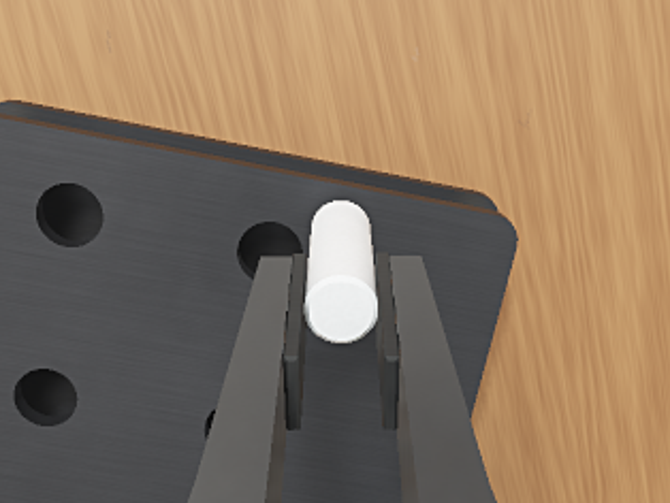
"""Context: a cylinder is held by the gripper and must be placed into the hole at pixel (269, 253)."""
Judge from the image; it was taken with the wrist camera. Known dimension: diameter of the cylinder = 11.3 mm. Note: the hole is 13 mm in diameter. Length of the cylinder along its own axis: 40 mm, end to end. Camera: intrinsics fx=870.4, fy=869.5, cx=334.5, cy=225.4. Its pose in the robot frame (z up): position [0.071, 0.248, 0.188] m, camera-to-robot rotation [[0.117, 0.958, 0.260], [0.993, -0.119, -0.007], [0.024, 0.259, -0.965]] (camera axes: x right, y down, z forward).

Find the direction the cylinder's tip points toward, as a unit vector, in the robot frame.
[-0.06, 0.04, -1.00]
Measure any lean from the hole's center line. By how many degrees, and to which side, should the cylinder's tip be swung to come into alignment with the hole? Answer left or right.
2 degrees, left
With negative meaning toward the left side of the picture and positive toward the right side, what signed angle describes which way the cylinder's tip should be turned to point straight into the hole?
-2°
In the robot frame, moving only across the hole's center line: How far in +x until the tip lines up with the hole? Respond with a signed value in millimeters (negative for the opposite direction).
4.0
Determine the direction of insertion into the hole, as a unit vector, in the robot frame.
[0.00, 0.00, -1.00]
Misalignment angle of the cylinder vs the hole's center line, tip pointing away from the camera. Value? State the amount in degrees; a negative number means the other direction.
-4
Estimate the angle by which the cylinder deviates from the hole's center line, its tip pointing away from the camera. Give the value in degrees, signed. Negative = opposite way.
-4
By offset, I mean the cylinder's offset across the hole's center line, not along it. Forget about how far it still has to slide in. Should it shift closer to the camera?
No
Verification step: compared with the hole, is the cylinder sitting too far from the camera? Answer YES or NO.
NO
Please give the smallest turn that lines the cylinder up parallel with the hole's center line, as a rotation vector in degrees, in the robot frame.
[-2, -3, 0]
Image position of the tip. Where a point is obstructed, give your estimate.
(340, 227)
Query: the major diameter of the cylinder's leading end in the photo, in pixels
50 px
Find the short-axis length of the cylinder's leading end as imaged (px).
47 px
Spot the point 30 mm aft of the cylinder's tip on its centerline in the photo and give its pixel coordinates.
(341, 287)
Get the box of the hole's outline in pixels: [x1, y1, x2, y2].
[237, 221, 302, 284]
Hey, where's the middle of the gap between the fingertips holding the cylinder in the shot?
(341, 284)
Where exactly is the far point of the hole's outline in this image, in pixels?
(269, 284)
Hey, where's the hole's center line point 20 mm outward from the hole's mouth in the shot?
(264, 286)
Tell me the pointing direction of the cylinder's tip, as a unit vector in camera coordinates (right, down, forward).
[0.01, -0.32, 0.95]
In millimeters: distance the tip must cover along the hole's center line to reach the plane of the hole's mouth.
1.8 mm
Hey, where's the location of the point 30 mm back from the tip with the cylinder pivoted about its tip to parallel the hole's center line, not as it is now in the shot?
(346, 275)
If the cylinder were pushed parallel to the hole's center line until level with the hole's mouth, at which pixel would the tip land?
(340, 225)
